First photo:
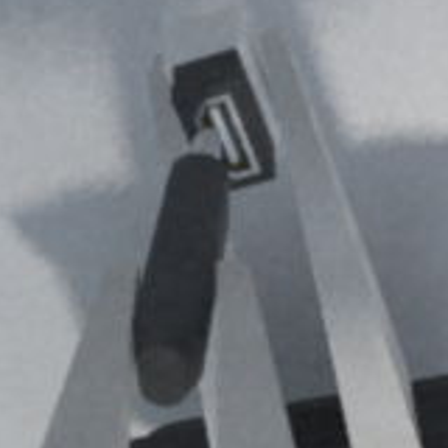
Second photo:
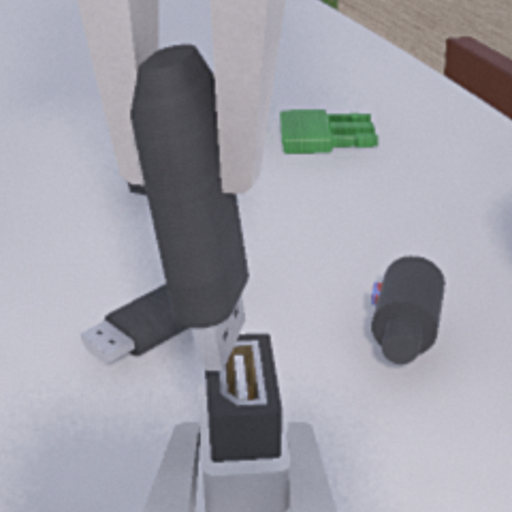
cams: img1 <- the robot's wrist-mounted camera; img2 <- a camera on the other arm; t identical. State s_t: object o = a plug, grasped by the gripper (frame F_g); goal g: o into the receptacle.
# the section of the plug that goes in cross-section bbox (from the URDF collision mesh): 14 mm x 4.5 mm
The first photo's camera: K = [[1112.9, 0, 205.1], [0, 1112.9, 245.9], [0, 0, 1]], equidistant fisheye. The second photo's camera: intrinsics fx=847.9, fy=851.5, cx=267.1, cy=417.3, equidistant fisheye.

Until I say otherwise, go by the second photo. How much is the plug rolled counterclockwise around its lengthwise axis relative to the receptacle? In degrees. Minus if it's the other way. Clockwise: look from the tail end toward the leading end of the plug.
-20
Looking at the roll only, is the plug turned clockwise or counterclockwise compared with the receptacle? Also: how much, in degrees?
20° clockwise
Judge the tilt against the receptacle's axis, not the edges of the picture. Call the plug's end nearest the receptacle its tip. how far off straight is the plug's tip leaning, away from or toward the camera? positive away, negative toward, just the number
-2°
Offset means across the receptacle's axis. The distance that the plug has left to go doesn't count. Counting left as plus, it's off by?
3 mm
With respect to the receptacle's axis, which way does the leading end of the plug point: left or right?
right
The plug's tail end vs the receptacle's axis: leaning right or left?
left
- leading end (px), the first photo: (207,163)
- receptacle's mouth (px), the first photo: (225,139)
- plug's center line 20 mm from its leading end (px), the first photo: (190,241)
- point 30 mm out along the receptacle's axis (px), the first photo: (228,256)
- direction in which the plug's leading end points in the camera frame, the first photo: [0.13, -0.64, 0.76]
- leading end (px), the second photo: (221,345)
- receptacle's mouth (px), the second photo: (240,372)
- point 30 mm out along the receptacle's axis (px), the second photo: (238,210)
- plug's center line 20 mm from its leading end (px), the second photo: (200,235)
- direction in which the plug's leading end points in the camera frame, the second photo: [0.12, 0.76, 0.64]
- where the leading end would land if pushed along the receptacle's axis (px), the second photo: (222,372)
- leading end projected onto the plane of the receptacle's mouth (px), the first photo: (207,143)
